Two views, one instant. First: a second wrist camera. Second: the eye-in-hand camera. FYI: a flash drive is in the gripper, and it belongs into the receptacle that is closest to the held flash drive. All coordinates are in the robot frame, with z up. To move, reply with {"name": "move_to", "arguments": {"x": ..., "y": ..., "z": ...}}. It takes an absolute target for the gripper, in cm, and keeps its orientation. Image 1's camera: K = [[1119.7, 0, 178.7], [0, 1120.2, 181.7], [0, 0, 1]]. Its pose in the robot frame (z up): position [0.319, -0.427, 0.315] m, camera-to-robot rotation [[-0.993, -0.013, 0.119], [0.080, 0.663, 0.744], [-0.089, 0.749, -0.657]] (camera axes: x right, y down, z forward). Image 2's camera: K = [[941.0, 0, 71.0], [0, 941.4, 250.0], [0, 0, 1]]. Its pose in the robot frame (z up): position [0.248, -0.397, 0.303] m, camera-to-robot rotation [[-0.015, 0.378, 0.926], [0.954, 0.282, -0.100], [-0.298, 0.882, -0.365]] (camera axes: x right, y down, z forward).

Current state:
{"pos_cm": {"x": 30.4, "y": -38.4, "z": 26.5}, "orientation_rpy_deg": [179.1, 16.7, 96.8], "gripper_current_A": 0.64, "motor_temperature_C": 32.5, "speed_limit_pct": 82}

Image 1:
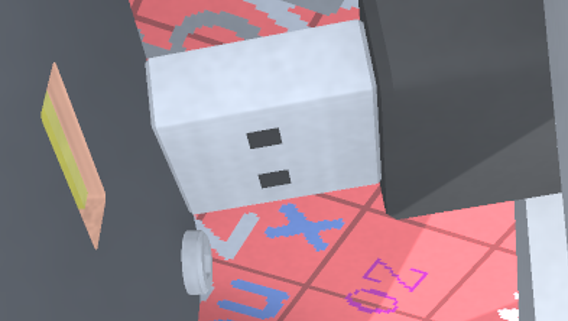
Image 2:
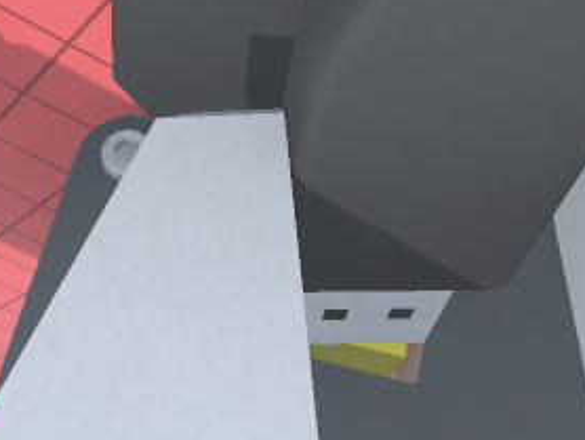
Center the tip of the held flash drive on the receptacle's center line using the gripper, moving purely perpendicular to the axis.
{"name": "move_to", "arguments": {"x": 30.4, "y": -38.3, "z": 26.5}}
